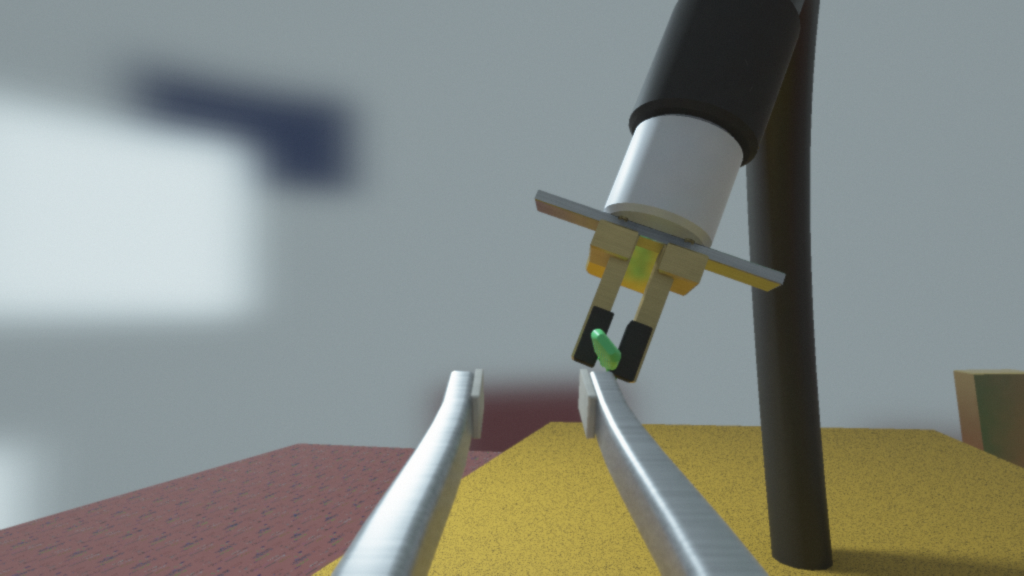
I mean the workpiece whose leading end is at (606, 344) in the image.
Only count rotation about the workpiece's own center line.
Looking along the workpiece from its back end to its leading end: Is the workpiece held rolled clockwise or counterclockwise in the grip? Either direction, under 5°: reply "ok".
counterclockwise
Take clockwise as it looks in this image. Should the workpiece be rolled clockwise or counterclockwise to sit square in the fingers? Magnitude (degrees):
30.0° counterclockwise
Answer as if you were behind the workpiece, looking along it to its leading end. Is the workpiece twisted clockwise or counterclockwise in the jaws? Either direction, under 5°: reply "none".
counterclockwise
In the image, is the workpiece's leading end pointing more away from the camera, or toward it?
toward
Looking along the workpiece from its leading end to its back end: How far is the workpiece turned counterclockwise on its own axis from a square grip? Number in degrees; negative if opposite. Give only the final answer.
-30.0
